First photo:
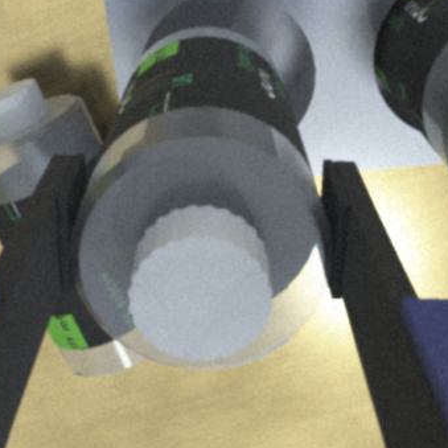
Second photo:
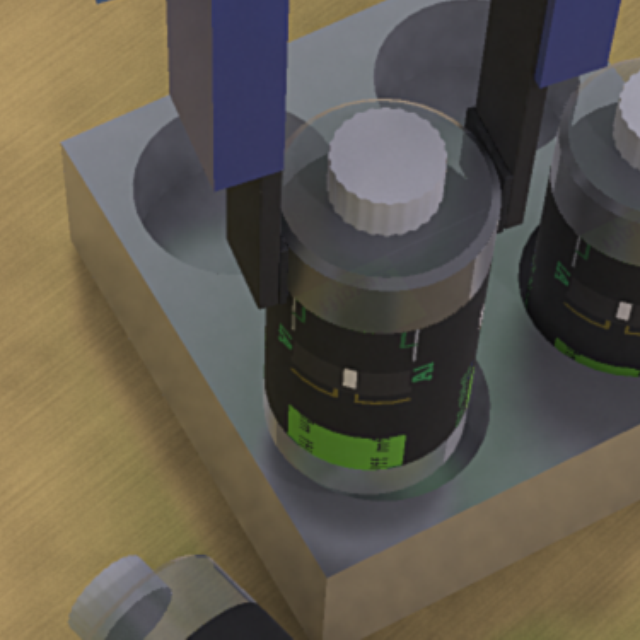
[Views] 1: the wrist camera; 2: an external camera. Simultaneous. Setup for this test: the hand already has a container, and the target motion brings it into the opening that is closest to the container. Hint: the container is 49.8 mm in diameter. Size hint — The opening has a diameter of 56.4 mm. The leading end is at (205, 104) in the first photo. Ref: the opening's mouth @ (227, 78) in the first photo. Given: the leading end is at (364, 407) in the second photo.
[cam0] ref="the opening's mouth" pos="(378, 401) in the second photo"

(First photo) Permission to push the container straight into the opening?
No. Shift the container 6.9 mm to the right and 5.4 mm toward the viewer. Then slide it straight in.
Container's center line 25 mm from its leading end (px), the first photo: (204, 132)
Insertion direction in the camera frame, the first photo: [0.02, -0.34, 0.94]
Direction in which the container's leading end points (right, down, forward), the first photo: [0.02, -0.34, 0.94]
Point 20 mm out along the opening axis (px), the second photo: (382, 361)
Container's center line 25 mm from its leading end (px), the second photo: (368, 357)
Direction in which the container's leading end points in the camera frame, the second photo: [0.04, 0.55, 0.84]
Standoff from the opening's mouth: 10.4 mm
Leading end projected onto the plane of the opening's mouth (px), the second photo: (362, 427)
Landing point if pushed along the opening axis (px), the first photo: (206, 95)
